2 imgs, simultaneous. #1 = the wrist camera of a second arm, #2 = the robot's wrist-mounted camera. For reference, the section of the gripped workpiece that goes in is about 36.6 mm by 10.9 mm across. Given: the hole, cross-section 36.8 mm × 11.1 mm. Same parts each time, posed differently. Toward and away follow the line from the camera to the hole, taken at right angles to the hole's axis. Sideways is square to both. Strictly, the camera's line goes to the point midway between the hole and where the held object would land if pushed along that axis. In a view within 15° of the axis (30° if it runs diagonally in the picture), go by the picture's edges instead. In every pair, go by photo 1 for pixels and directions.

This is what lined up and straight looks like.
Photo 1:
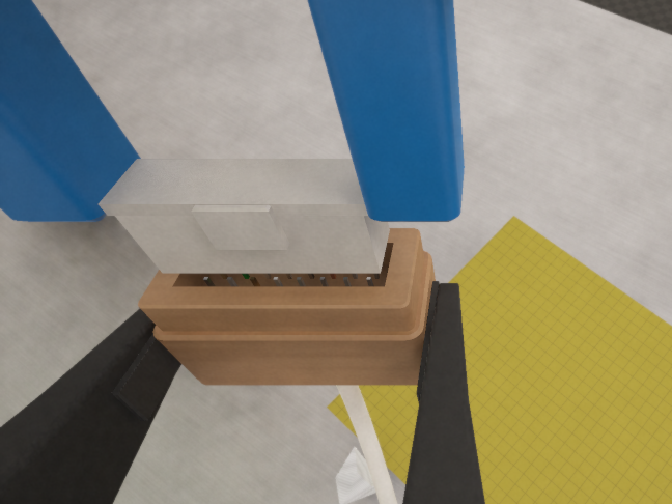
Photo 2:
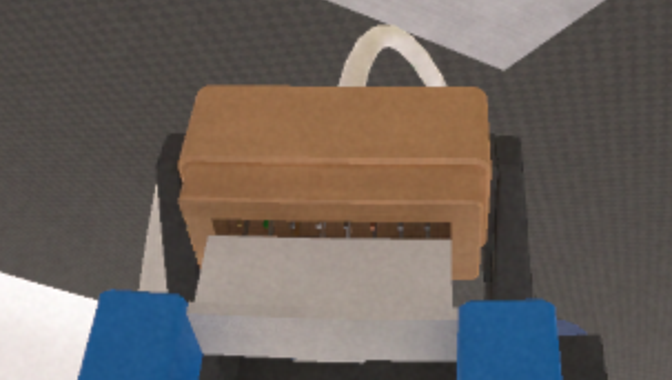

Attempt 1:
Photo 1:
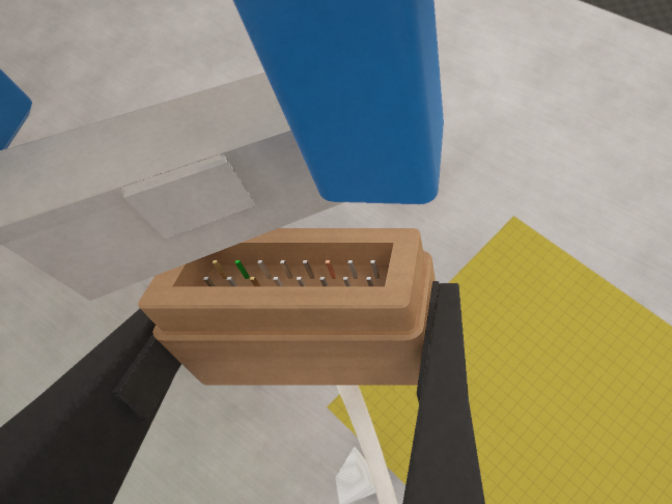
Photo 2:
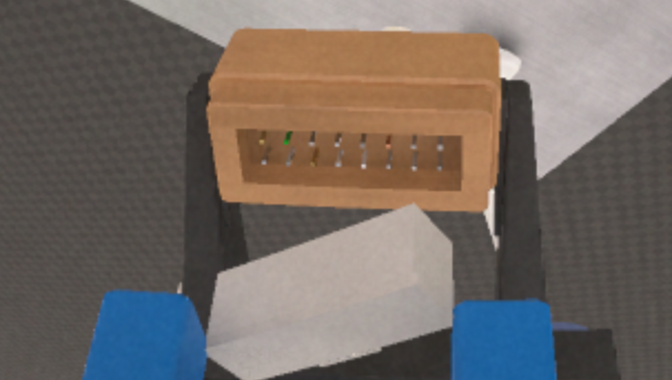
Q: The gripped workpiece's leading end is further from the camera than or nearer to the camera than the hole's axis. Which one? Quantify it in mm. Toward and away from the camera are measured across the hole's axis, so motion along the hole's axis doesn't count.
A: nearer, 5.1 mm
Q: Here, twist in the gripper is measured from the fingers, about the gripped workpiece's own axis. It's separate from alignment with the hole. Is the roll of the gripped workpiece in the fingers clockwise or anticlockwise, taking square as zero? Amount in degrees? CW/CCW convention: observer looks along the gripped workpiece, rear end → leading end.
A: anticlockwise, 30°
